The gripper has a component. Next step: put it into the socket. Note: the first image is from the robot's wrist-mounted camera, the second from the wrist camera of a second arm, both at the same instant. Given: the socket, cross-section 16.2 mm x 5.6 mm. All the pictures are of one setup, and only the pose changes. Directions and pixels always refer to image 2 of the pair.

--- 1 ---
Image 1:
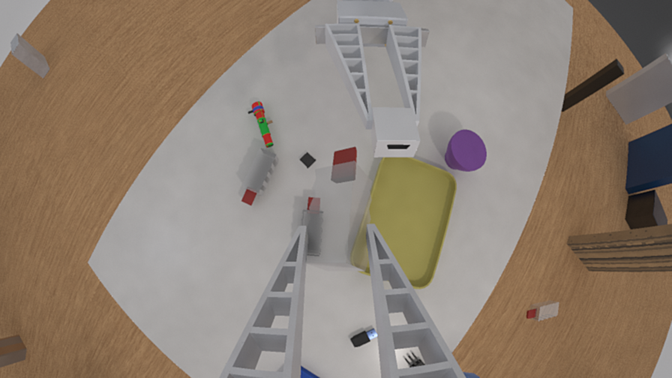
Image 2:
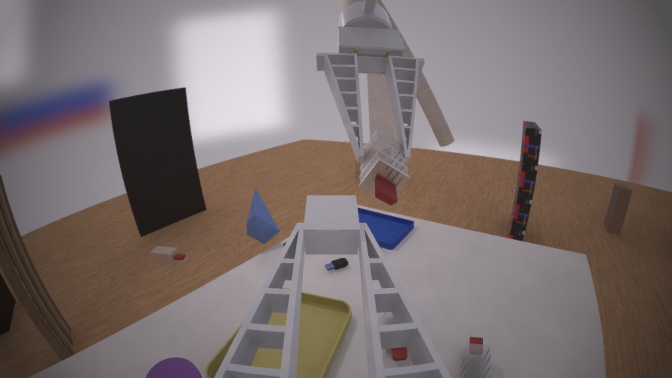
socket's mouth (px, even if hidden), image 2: (330,204)
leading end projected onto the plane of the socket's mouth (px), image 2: (386,202)
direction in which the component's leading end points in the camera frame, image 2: [-0.10, 0.58, -0.81]
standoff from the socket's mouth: 3.7 mm

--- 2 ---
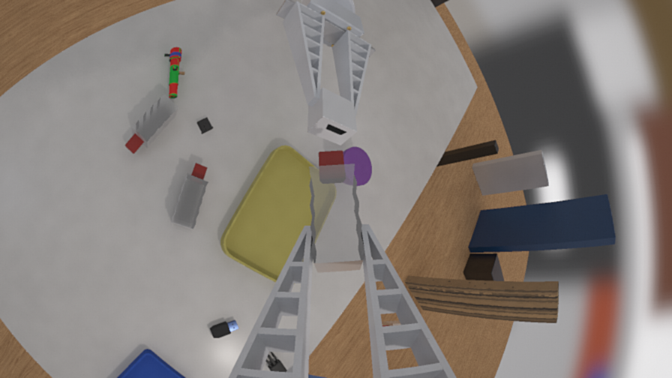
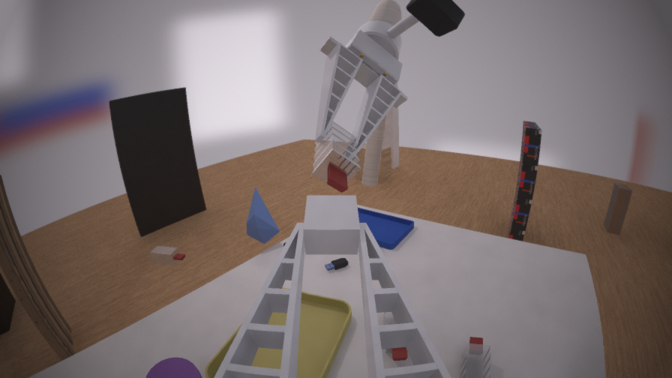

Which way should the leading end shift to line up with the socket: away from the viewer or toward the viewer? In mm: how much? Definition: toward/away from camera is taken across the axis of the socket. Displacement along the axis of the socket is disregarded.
1.1 mm toward
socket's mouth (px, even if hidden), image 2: (330,204)
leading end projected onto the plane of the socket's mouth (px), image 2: (337,205)
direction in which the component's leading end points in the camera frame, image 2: [0.01, 0.61, -0.80]
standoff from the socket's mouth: 21.1 mm

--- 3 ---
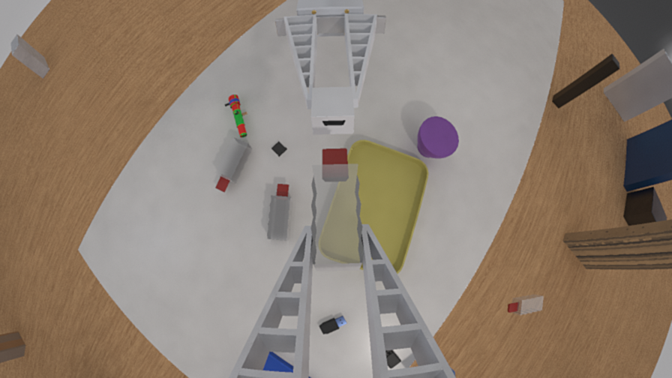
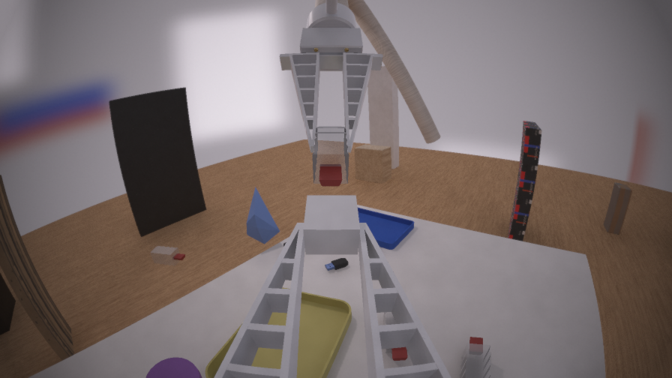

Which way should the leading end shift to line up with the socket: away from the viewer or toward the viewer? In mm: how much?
0.0 mm
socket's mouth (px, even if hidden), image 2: (330,204)
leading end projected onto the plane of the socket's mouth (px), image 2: (330,204)
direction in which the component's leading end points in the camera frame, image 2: [0.01, 0.58, -0.82]
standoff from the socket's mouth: 23.4 mm
